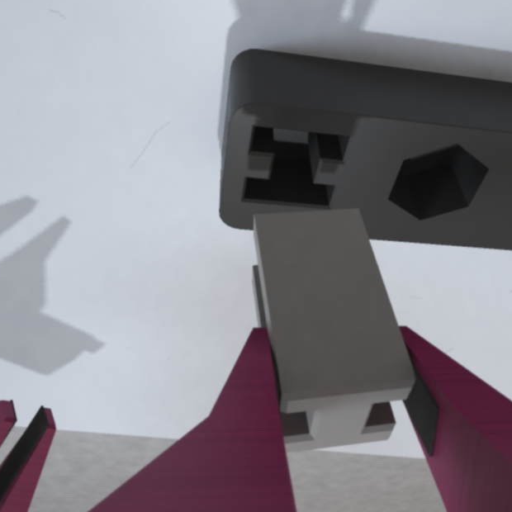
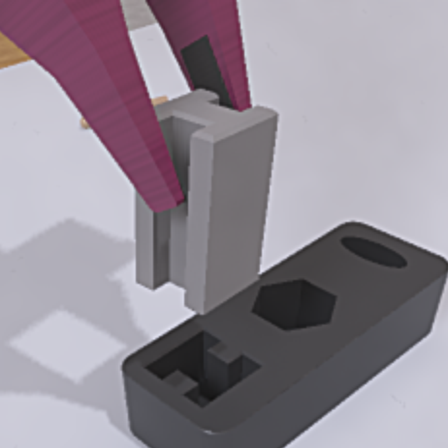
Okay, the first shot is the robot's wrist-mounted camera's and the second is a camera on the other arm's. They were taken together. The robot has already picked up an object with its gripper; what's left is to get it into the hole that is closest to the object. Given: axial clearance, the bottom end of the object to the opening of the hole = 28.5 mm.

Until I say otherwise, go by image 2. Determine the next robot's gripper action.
Swing the object's back end 3.7° to the left and 3.9° nearer to the camera, pivoting on its leading end. Roll it 6.0° clockwise, as seen from its back end. Move the object 1 mm to the right and 1 mm nearer to the camera. Then slide it straight in.
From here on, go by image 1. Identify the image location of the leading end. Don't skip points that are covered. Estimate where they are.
(301, 244)
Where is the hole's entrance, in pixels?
(294, 170)
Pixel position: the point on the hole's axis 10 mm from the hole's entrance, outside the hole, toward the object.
(297, 195)
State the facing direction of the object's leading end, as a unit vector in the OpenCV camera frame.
[-0.15, -0.72, 0.67]
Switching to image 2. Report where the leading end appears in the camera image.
(197, 284)
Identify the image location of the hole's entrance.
(202, 364)
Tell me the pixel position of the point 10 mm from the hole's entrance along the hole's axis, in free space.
(202, 338)
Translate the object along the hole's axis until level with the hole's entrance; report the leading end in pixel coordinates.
(198, 363)
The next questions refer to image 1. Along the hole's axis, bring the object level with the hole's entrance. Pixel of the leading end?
(294, 166)
